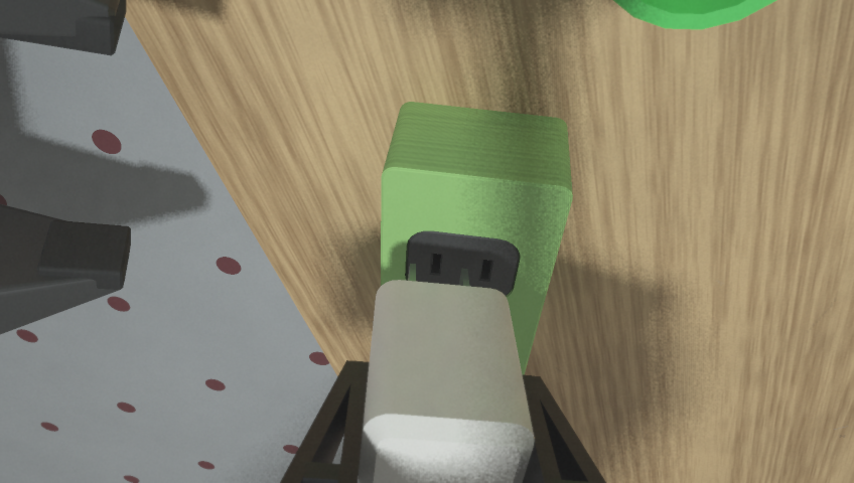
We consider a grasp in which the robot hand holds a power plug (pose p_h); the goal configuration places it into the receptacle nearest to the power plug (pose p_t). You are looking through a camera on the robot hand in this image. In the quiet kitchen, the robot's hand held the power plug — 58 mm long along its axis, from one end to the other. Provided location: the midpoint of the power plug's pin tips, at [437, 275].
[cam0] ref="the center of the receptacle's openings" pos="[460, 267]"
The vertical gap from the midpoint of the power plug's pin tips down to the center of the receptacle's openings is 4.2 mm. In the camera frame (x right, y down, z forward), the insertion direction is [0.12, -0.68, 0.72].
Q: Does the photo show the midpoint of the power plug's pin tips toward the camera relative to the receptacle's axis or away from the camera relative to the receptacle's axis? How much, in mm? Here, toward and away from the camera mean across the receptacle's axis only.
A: 0 mm
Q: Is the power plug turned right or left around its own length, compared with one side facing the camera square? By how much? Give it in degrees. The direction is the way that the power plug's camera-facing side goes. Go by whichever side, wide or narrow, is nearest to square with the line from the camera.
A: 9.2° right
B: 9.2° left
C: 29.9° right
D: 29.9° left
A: A
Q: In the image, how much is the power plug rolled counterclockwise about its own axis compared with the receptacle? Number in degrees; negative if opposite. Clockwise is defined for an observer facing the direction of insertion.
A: -3.1
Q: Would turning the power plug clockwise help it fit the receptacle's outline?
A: No.
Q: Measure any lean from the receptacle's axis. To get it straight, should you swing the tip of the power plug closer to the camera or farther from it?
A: closer
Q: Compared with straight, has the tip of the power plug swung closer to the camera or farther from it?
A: farther
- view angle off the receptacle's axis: 45.5°
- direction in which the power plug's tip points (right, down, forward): [-0.01, -0.53, 0.85]
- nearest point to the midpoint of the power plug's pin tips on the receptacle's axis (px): [459, 279]
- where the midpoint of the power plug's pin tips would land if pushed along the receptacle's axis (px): [439, 263]
